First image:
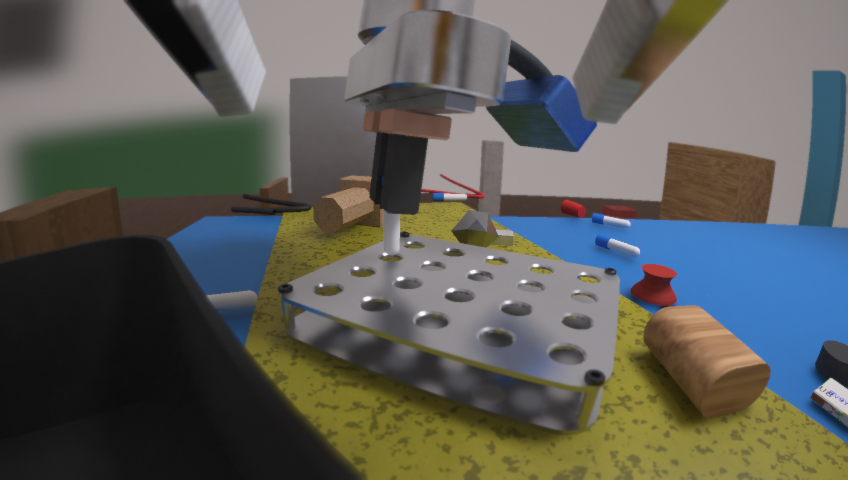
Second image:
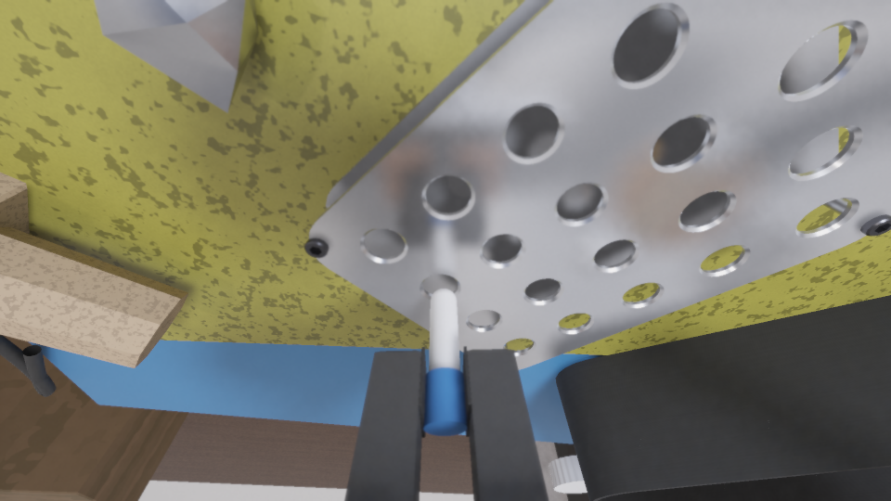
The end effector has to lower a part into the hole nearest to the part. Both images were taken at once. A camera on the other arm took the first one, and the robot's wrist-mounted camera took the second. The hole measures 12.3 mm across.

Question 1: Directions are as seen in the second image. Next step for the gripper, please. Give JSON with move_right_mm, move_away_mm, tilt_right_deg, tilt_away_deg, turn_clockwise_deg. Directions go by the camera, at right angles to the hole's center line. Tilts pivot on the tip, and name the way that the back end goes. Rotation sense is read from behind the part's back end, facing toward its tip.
{"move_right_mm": -1.0, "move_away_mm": 0.1, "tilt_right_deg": 0, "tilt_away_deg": 0, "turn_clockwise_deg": 0}
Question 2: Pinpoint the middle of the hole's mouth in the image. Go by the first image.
(391, 256)
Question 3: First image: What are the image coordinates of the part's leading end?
(391, 254)
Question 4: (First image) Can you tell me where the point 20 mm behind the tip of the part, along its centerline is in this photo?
(391, 218)
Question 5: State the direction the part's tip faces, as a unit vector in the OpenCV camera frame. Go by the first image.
[-0.03, 0.96, 0.28]
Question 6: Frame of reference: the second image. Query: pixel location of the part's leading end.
(443, 291)
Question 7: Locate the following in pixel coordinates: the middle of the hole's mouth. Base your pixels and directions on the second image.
(440, 288)
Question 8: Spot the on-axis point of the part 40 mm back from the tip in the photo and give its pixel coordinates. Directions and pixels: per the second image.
(445, 420)
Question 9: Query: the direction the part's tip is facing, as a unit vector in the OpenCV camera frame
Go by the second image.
[-0.02, -0.67, 0.74]
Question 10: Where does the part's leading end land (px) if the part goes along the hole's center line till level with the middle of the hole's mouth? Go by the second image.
(443, 288)
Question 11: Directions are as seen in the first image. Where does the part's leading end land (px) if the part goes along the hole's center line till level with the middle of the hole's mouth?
(391, 257)
